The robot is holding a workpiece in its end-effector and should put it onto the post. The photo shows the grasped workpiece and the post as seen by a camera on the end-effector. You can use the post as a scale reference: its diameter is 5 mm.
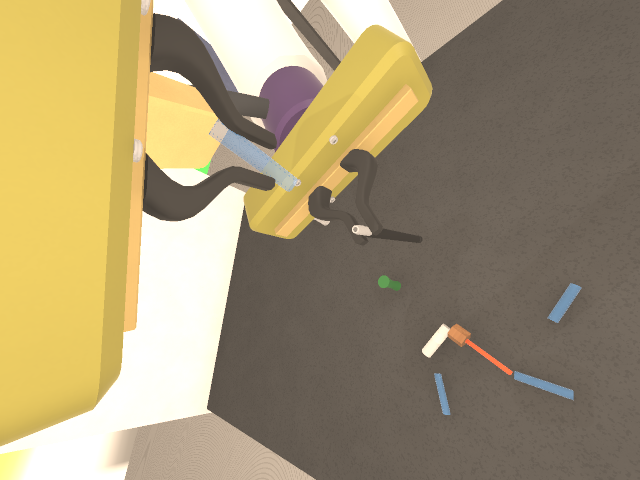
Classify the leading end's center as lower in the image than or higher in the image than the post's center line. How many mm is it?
Higher, 13.0 mm
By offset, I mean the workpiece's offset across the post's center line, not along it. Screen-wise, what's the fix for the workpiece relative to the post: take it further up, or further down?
Take it further down on the screen.
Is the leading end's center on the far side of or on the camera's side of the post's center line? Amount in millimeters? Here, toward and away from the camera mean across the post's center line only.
Far side, 27.3 mm
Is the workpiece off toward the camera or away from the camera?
away from the camera
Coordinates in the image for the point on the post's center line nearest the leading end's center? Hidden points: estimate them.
x=330, y=225
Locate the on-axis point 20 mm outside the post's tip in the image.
x=333, y=225
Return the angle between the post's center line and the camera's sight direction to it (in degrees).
28.5 deg
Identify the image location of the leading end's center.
x=292, y=185
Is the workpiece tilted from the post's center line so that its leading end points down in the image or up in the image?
Down
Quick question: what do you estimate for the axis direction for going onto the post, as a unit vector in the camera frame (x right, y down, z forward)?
[0.60, 0.04, 0.80]
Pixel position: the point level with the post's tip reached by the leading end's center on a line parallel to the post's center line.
x=320, y=194
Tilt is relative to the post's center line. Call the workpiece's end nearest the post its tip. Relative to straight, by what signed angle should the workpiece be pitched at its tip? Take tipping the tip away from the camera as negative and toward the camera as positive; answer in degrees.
-24.1°
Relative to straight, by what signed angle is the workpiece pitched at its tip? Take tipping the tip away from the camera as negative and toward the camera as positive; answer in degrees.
+24.1°
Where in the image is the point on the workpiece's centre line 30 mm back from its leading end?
x=236, y=142
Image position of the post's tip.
x=355, y=229
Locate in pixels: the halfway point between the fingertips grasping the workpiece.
x=272, y=163
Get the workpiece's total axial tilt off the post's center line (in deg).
30.9 deg
